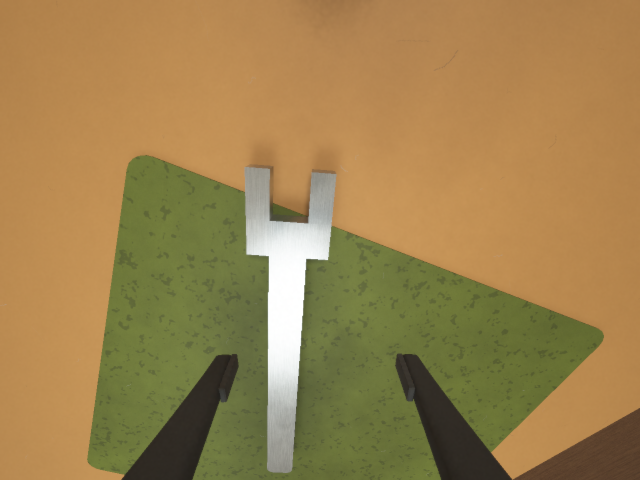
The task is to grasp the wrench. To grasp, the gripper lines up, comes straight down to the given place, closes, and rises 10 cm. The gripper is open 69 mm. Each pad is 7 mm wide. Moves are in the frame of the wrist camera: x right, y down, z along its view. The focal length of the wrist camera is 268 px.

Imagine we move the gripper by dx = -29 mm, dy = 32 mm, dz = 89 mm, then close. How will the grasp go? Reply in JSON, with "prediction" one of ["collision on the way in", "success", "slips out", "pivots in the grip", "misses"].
{"prediction": "misses"}

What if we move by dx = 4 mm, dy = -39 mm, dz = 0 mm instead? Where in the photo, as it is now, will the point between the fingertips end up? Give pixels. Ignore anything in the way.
(326, 271)

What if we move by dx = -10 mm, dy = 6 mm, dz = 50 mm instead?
(301, 333)
